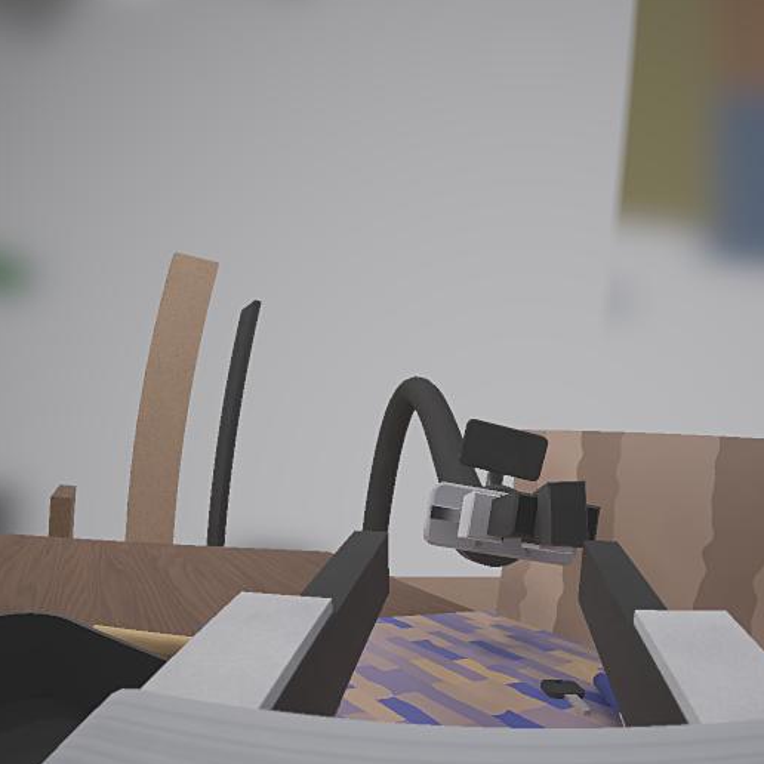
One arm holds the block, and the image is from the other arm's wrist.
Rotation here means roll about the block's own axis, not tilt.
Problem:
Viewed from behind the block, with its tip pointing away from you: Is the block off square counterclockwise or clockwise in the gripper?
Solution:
Clockwise
